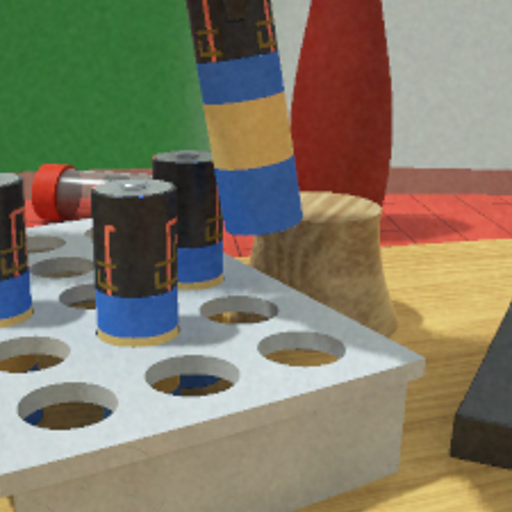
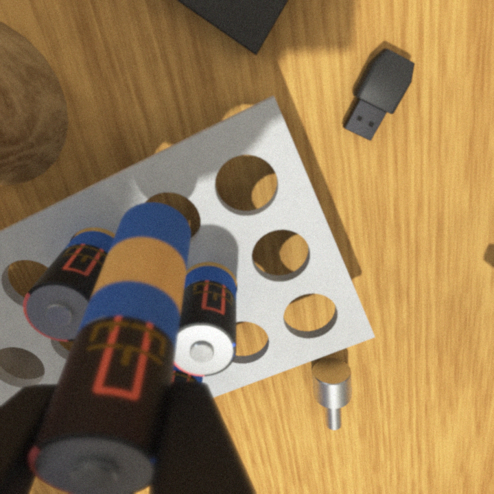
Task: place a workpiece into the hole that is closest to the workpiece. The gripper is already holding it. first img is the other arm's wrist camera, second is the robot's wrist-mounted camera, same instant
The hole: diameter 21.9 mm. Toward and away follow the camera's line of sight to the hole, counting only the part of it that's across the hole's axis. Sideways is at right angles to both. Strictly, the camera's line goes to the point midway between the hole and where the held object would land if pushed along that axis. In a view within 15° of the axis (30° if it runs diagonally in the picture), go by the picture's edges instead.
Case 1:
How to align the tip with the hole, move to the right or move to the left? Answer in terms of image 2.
Right
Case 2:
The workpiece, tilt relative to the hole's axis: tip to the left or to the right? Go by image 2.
Left
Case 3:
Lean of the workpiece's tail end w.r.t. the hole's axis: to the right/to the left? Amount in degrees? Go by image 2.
5° right
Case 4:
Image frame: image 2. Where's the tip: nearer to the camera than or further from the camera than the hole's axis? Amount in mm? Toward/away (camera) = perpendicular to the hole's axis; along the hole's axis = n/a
5.8 mm nearer
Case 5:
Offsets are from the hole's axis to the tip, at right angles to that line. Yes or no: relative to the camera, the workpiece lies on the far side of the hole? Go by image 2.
No
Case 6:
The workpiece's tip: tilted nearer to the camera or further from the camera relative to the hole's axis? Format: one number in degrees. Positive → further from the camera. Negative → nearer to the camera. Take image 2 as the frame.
-9
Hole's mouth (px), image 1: (238, 309)
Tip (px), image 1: (264, 223)
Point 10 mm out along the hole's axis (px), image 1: (239, 275)
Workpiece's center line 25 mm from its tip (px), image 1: (249, 132)
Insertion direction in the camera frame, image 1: [-0.03, 0.93, 0.36]
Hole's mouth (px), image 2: (170, 221)
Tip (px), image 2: (155, 232)
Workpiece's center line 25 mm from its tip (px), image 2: (141, 287)
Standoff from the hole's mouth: 24.2 mm
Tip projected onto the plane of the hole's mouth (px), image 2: (167, 204)
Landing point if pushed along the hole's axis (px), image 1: (262, 308)
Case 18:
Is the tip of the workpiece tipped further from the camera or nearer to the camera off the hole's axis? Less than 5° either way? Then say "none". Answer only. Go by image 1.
none
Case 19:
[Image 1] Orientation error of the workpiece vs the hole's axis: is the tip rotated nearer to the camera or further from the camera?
Further
